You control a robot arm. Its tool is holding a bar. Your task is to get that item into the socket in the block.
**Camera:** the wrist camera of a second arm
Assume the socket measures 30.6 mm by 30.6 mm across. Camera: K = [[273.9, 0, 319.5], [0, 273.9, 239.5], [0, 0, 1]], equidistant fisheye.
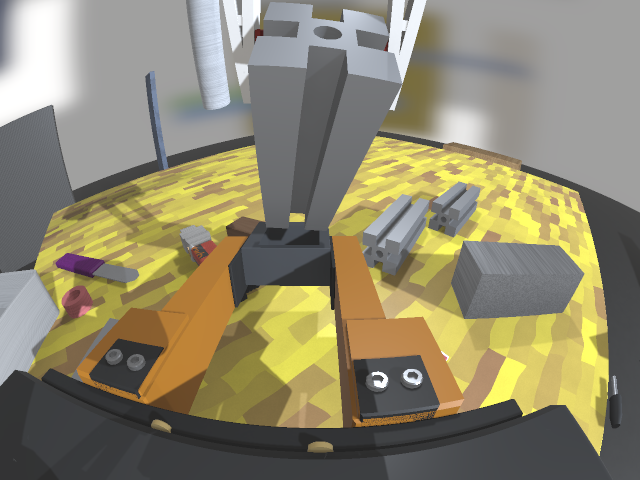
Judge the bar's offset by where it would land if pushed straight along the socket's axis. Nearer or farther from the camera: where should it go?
farther
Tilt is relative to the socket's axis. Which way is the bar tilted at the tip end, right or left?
Left
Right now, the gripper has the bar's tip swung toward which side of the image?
Left
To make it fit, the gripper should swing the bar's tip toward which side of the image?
Right
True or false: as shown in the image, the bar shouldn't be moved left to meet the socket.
False
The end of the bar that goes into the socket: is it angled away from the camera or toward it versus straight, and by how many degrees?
Away from the camera, 53°
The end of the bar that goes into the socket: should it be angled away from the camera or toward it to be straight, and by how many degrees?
Toward the camera, 53°
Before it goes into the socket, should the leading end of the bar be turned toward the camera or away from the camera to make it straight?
toward
